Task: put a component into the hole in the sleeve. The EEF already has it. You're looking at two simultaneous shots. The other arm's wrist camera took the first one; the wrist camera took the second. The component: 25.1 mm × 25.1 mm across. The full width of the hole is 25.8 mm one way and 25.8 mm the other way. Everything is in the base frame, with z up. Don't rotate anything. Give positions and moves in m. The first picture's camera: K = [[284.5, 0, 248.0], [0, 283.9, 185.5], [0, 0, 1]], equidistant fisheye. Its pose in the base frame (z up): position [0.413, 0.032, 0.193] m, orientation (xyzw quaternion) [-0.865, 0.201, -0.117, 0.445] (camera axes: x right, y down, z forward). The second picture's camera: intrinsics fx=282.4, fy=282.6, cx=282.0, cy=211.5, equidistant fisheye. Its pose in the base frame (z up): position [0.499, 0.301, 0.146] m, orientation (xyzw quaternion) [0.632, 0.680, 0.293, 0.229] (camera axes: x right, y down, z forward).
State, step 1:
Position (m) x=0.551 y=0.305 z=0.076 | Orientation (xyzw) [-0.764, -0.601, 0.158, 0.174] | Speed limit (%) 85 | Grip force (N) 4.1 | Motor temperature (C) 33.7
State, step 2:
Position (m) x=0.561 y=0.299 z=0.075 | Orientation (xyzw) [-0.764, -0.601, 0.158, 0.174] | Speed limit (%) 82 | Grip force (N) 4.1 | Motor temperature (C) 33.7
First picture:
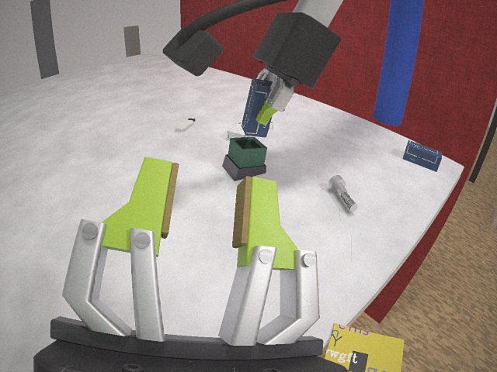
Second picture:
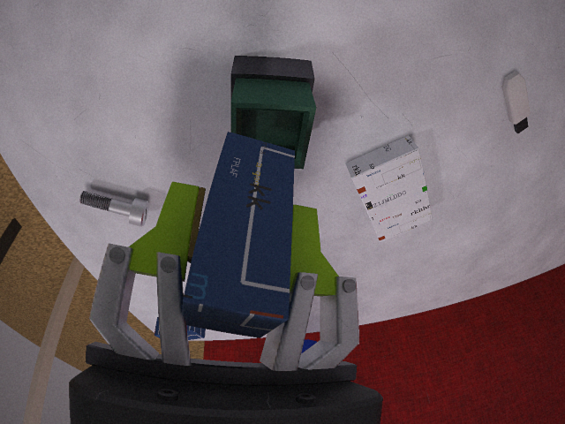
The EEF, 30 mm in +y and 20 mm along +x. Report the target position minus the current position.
x=0.020 y=0.030 z=0.000
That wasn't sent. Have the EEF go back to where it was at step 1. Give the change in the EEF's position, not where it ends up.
x=-0.010 y=0.006 z=0.001
